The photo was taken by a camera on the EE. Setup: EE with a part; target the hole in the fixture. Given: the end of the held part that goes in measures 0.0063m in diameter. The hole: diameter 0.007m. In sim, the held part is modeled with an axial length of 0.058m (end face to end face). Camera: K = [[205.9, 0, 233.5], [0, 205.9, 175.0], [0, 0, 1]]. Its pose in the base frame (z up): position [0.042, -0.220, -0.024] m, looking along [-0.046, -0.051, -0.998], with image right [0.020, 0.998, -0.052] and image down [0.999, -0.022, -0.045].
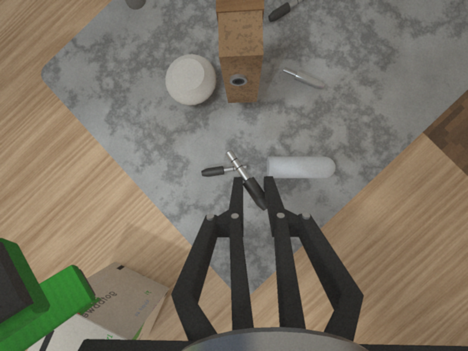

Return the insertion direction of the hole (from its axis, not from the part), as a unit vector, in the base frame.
[-1.00, 0.00, 0.00]

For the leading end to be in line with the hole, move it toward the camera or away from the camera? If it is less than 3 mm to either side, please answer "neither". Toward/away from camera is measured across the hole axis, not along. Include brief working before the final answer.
Leading end at (228, 151), hole at (238, 81)
Gap along the axis ≈ 61.9 mm
Pushed straight in, it lands at (227, 80)
Its miss has a component of 1.0 px toward the camera
Scale that way ≈ 0.58 px/mm
Offset = 1.0 / 0.58 = 1.7 mm
Answer: neither

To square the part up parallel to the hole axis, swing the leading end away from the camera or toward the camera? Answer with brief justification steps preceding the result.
If it were straight, the part would be seen about 81° from end-on
It's seen about 75° from end-on
Its back end leans 81 - 75 = 6° toward the camera, so its leading end points away from the camera
Answer: toward

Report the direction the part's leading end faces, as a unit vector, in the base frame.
[-0.84, -0.54, -0.08]

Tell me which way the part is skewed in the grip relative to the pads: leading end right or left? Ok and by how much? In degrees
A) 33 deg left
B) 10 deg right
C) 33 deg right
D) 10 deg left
A

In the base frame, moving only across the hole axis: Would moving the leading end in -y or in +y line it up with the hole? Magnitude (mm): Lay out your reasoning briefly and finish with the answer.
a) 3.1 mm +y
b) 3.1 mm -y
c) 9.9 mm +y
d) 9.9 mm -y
Move right ≈ 10.0 mm, along [0.00, 1.00, -0.05]
Move away from the camera ≈ 1.7 mm, along [0.00, -0.05, -1.00]
y: 10.0 × 1.0 + 1.7 × -0.05 = 9.9 mm
Answer: c

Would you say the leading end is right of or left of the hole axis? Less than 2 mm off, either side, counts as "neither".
left

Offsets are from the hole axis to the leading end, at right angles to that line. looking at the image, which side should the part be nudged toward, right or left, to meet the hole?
right

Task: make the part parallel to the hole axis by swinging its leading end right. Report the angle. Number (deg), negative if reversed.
33

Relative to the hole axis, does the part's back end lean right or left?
right
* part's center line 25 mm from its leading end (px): (244, 175)
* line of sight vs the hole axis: 63 deg
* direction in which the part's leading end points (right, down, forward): [-0.55, -0.82, 0.14]
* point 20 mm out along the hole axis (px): (238, 104)
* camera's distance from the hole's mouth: 19.9 cm
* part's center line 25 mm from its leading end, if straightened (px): (228, 180)
